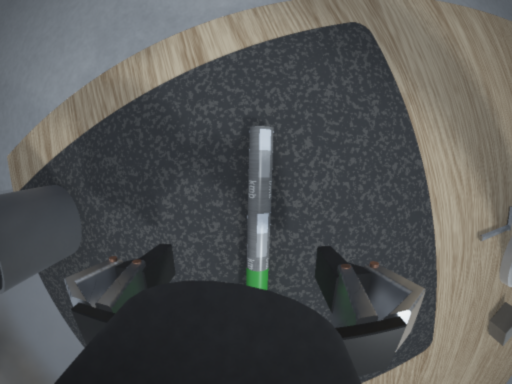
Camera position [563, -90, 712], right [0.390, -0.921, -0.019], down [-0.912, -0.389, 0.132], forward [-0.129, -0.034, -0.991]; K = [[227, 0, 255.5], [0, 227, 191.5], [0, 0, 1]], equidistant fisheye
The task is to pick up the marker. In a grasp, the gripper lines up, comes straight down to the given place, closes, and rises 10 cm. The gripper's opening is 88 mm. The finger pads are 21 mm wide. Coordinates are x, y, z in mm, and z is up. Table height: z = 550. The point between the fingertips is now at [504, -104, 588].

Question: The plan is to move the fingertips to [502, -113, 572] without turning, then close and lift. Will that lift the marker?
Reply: No
